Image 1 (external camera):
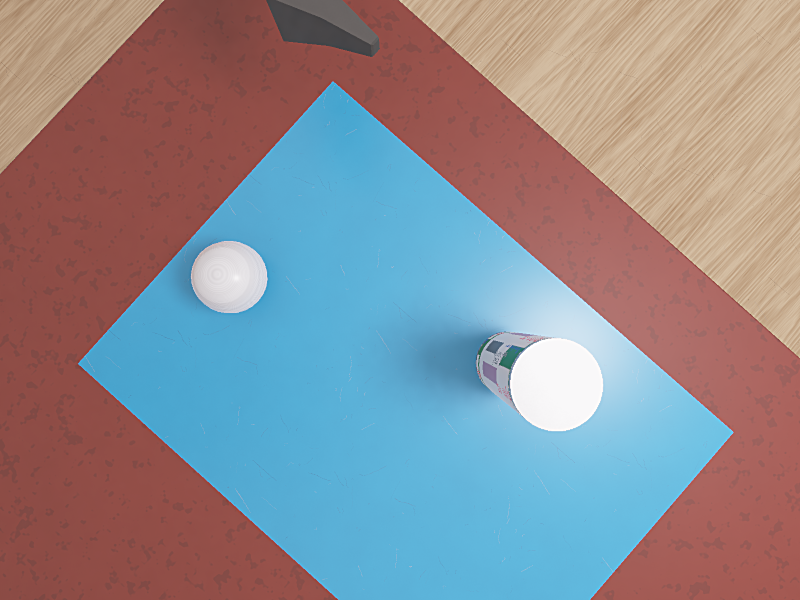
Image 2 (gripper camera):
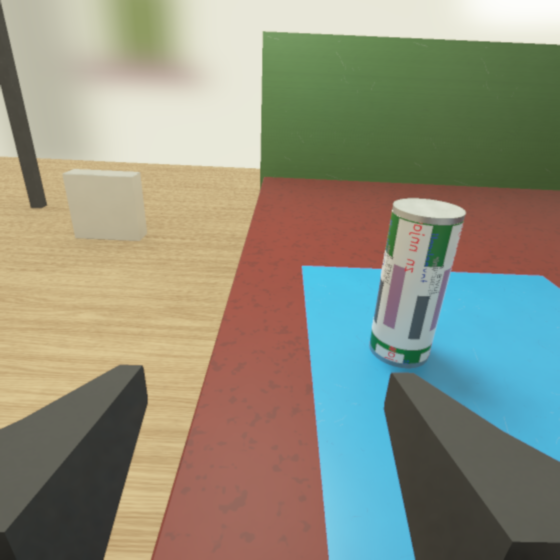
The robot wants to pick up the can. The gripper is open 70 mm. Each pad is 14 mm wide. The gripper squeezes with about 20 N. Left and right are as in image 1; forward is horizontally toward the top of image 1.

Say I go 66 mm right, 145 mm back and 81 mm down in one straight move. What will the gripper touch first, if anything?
Nothing
